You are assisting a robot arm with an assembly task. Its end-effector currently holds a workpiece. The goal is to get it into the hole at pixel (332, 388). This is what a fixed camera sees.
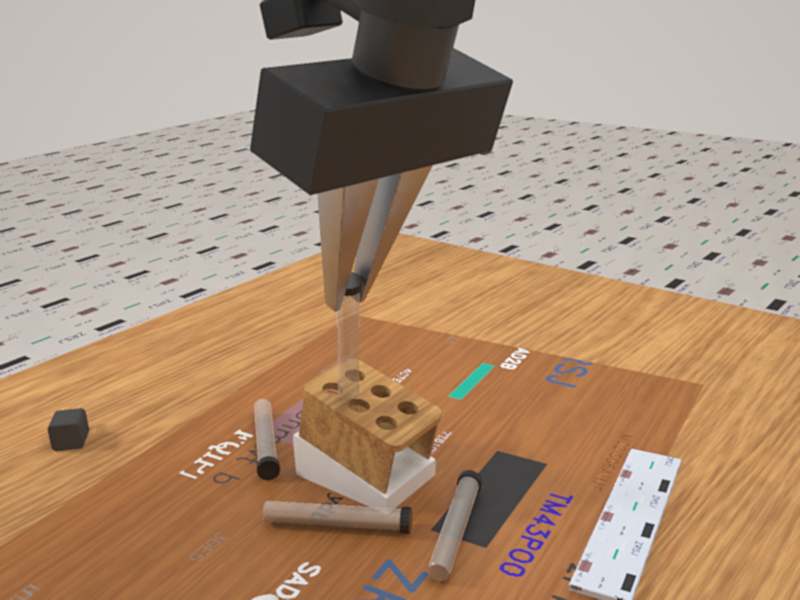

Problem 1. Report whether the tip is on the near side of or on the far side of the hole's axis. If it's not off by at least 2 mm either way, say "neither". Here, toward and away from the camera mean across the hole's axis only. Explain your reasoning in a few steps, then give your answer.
Tip at (348, 393), hole at (332, 388)
Gap along the axis ≈ 5.4 mm
Pushed straight in, it lands at (347, 399)
Its miss has a component of 7.9 px to the near side
Scale that way ≈ 0.81 px/mm
Offset = 7.9 / 0.81 = 9.8 mm
Answer: near side
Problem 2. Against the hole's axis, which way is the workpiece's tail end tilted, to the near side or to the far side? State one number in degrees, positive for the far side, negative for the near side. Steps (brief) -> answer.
If it were straight, the workpiece would be seen about 53° from end-on
It's seen about 45° from end-on
Its tail end leans 53 - 45 = 8° to the near side, so its tip points to the far side
Answer: -8
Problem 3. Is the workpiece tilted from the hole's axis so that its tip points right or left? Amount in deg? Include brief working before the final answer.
Tip at (348, 393)
50 mm back along its center line: (348, 343)
If it were straight, that would be at (357, 338)
The difference has a component of 8.3 px left
At about 1.41 px/mm, that's 8.3 / 1.41 = 5.9 mm
Its tail end leans asin(5.9 / 50) = 7° that way, so its tip points right
Answer: 7° right
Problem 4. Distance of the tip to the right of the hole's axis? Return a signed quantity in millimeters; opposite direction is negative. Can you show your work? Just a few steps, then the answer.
Tip at (348, 393), hole at (332, 388)
Gap along the axis ≈ 5.4 mm
Pushed straight in, it lands at (347, 399)
Its miss has a component of 16.5 px right
Scale that way ≈ 1.33 px/mm
Offset = 16.5 / 1.33 = 12.4 mm
Answer: 12.4
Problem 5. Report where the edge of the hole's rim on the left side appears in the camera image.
(322, 387)
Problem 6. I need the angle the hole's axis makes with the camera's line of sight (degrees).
53
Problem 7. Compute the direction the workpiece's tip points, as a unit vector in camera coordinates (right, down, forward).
[-0.03, 0.78, 0.63]
